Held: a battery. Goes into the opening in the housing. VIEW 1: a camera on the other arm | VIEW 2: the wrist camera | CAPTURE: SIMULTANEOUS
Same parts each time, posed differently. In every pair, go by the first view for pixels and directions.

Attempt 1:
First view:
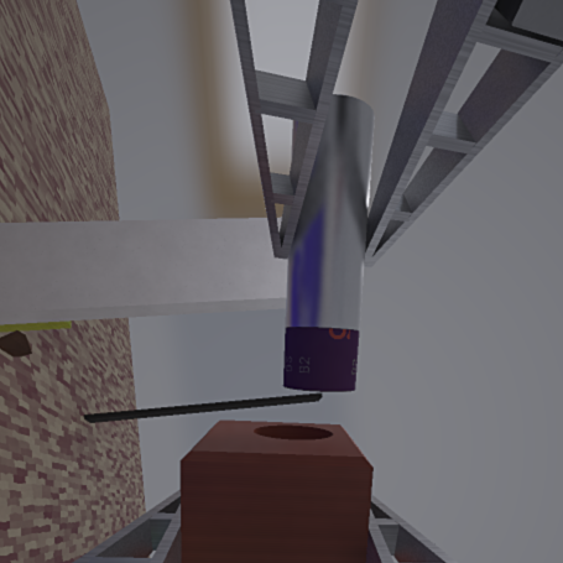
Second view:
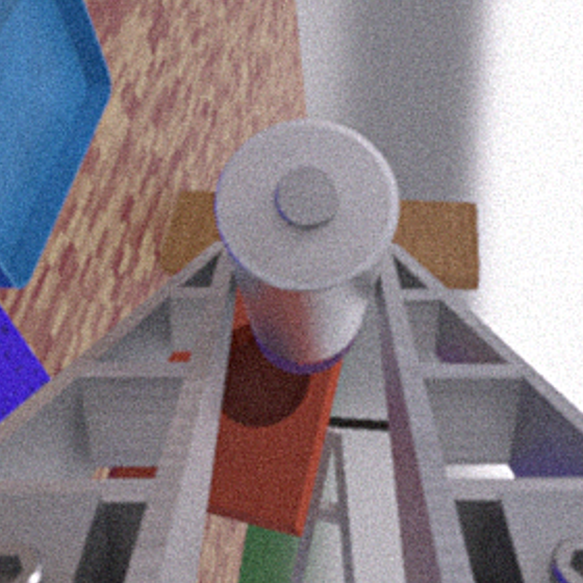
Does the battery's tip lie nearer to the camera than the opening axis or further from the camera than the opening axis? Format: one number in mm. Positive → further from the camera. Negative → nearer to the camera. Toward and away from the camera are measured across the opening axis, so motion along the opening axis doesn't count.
11.2
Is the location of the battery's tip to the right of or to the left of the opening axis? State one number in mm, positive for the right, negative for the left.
6.6
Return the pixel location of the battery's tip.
(319, 389)
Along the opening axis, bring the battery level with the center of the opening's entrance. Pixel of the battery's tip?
(317, 426)

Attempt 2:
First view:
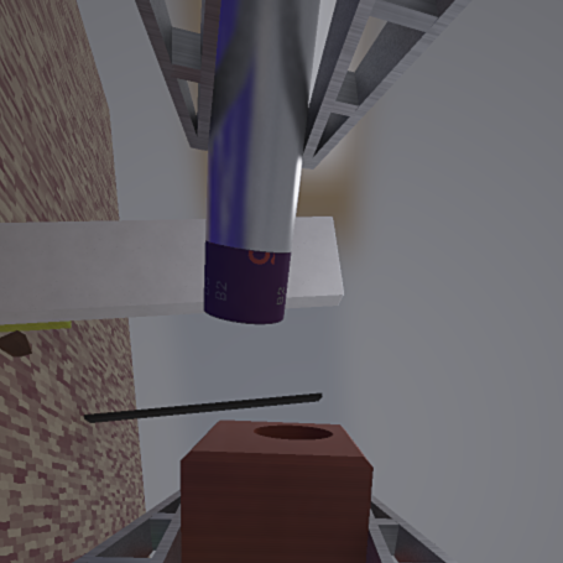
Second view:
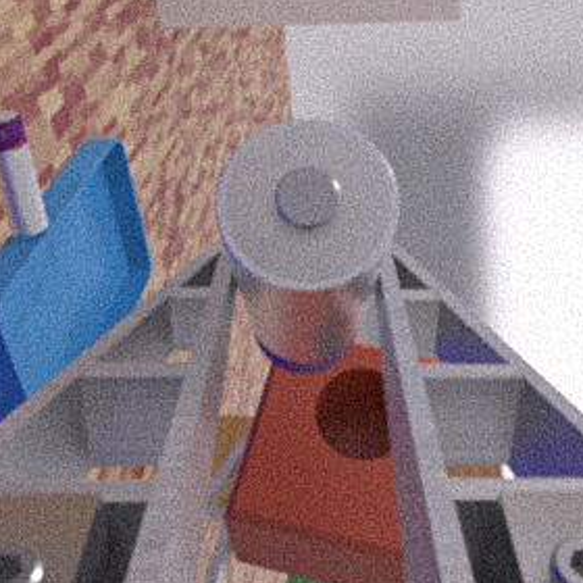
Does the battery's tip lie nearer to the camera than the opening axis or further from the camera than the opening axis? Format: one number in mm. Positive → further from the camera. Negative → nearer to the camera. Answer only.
4.0
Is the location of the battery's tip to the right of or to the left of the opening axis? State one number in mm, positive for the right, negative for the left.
-14.1
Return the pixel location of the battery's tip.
(244, 314)
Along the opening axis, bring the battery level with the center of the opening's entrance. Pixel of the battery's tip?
(242, 427)

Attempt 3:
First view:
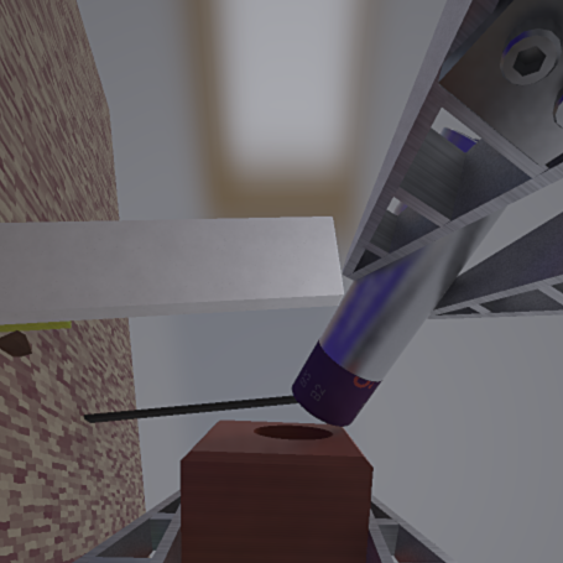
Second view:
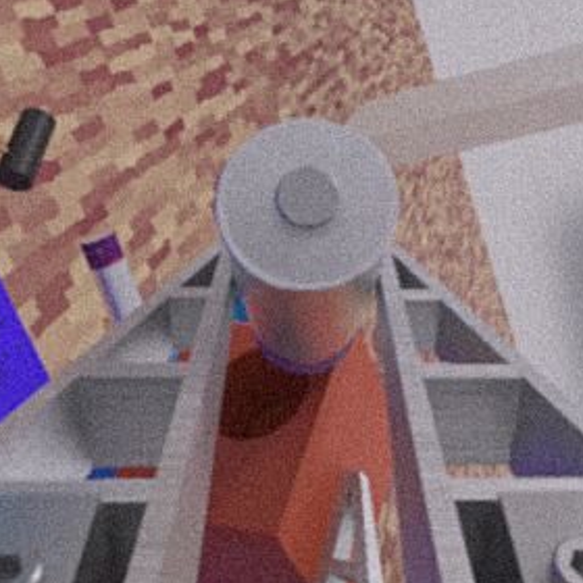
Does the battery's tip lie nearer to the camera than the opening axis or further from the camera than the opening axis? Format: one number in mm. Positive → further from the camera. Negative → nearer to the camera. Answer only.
13.2
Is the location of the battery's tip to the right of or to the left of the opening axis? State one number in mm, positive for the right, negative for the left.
7.8
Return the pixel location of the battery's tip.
(322, 403)
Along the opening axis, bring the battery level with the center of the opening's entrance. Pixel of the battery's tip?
(321, 425)

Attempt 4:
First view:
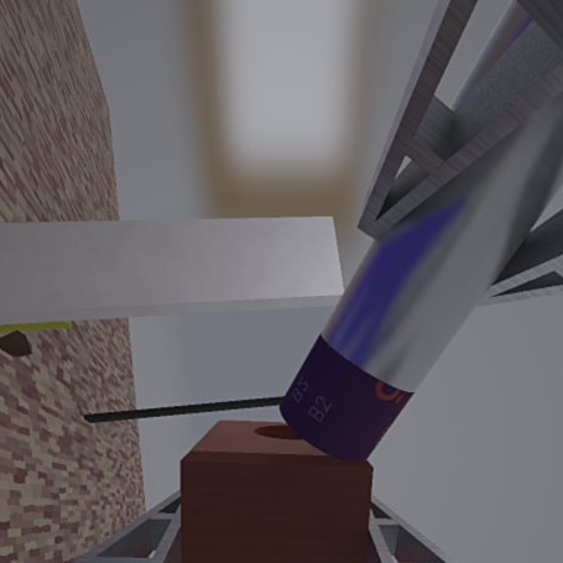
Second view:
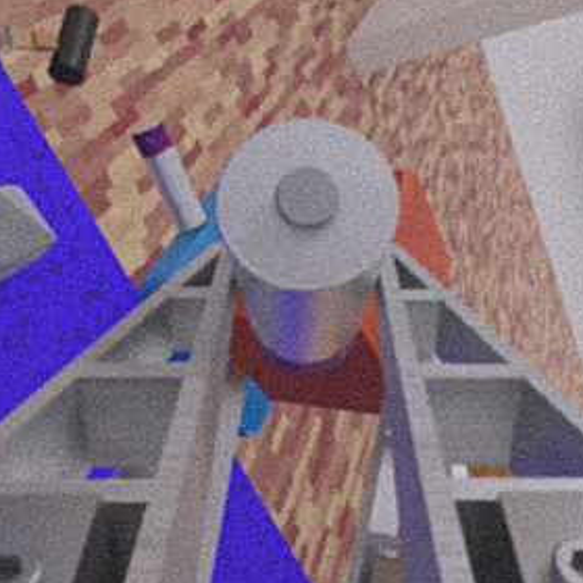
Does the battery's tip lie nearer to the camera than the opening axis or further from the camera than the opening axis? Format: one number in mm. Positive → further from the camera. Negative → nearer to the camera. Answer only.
-28.6
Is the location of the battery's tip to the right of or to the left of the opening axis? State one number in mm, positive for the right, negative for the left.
7.0
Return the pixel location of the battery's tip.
(323, 430)
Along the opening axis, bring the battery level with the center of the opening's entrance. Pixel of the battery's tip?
(322, 458)
